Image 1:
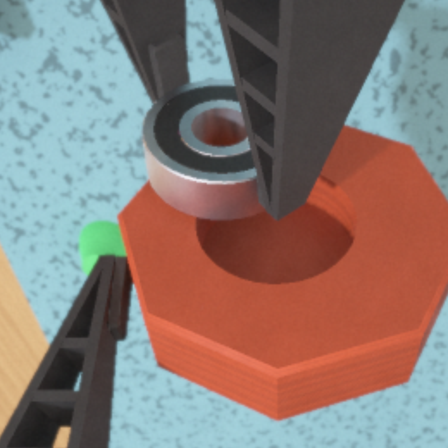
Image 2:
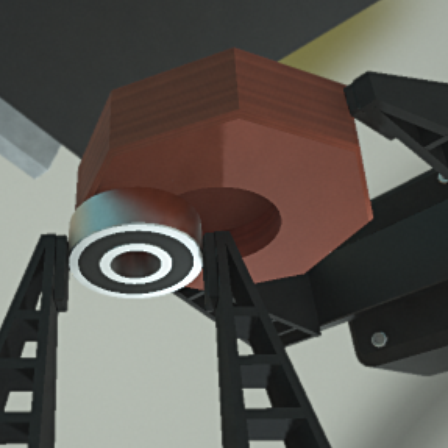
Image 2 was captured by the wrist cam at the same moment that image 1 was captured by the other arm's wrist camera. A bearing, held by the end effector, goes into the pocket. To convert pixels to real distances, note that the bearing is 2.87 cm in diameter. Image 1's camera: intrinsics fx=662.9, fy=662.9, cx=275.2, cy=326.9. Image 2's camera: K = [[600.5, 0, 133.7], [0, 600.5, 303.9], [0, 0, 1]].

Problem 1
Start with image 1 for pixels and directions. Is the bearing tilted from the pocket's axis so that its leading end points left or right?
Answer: left

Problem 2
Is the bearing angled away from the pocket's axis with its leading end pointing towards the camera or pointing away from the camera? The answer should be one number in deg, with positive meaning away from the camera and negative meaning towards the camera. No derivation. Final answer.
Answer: 0

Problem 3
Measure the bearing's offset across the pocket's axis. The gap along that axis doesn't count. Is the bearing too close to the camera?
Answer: No.
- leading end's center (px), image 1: [222, 165]
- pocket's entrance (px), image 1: [276, 220]
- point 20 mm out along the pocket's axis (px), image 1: [274, 131]
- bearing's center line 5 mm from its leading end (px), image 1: [222, 144]
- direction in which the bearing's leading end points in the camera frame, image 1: [-0.04, 0.56, 0.83]
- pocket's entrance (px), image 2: [213, 228]
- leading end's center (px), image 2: [135, 230]
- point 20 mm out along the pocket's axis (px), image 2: [217, 310]
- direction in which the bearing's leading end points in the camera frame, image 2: [-0.02, -0.87, 0.49]
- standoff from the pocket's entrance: 0.001 m
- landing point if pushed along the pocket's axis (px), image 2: [135, 226]
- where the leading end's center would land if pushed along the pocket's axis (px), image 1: [223, 168]

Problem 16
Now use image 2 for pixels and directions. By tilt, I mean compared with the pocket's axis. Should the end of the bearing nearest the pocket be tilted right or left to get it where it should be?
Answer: right
